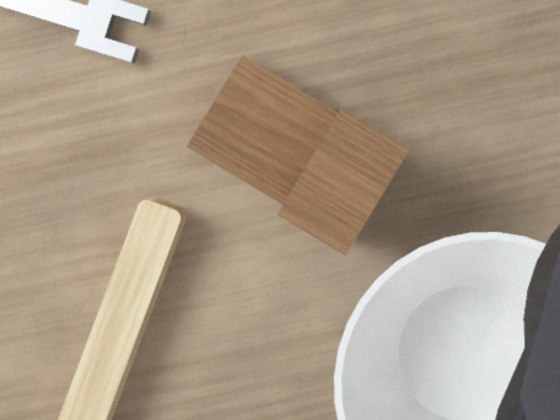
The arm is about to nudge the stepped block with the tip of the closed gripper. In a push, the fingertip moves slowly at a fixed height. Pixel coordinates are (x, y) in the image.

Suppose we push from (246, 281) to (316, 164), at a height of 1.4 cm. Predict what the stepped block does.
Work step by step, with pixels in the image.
In the image, it goes mostly up.
The center of mass is at (317, 163).
The push's line passes through the center of mass.
Pushing up, through the center of mass, slides it with almost no turn.
Answer: It slides along with almost no turn.
